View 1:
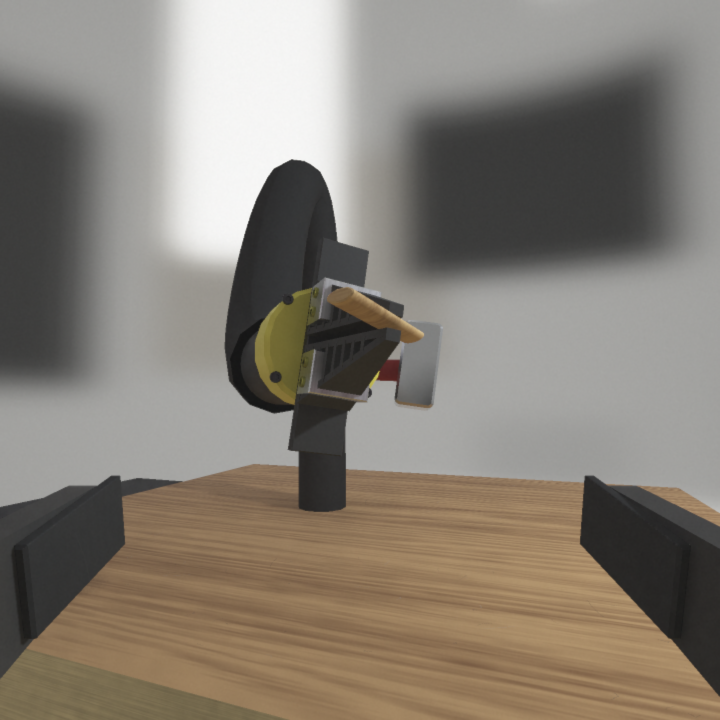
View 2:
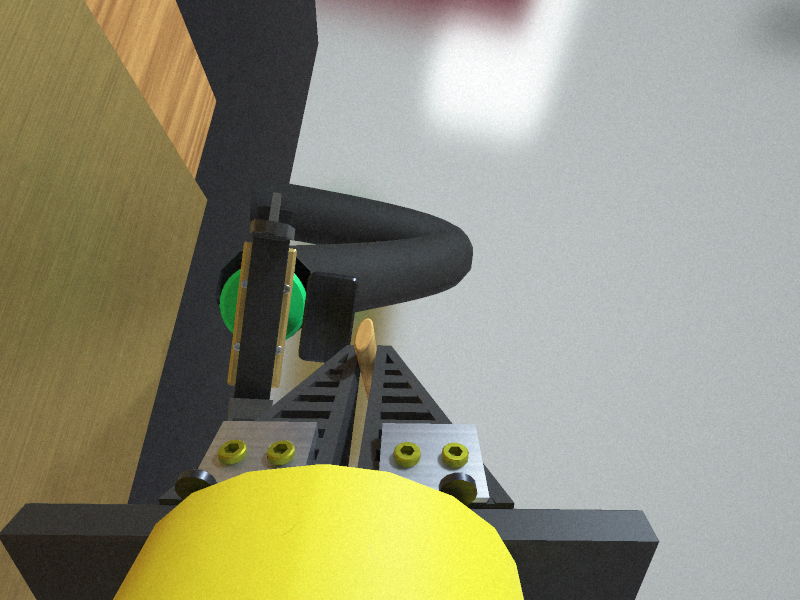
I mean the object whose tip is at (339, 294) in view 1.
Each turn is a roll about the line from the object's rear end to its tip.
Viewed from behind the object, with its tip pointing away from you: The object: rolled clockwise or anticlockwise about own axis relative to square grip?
clockwise
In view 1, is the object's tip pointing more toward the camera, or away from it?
toward
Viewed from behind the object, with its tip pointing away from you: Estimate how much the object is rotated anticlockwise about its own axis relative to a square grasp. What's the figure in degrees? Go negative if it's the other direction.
-13
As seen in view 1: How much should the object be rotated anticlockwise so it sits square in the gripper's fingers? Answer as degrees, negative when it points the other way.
-13
